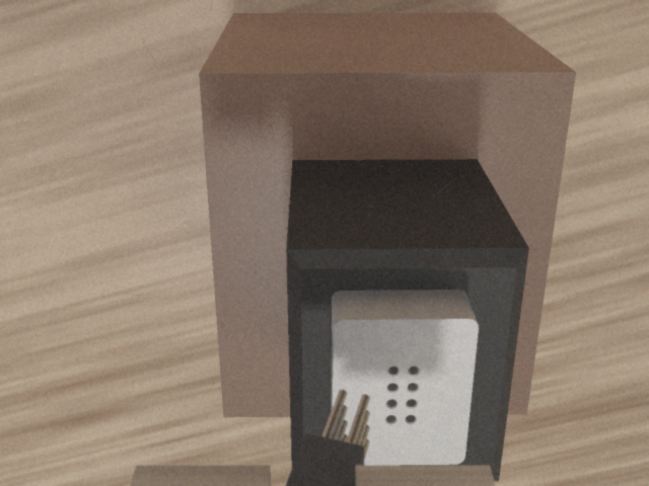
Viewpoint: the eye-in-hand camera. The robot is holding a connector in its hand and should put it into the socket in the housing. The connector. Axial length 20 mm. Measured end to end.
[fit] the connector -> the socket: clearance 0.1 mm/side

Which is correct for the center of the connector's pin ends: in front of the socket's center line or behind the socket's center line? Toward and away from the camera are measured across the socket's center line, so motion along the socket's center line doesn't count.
in front
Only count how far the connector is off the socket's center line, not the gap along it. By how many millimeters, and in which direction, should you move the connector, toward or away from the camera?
6.6 mm away from the camera
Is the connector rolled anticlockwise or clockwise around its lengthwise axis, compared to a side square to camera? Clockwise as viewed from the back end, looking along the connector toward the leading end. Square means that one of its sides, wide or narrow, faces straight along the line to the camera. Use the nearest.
anticlockwise
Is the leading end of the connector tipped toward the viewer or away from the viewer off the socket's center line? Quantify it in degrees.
10.9° toward
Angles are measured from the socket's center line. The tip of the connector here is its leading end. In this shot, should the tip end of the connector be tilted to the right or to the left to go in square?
It should be tilted to the left.
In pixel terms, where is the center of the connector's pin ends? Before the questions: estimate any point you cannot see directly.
(354, 417)
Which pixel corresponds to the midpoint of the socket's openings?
(402, 395)
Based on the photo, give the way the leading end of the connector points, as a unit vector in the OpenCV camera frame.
[0.29, -0.60, 0.74]
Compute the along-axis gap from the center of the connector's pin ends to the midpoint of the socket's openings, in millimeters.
11.4
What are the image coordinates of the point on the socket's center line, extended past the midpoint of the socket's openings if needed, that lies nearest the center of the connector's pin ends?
(412, 457)
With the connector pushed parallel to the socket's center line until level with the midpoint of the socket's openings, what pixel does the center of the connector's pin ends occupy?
(350, 358)
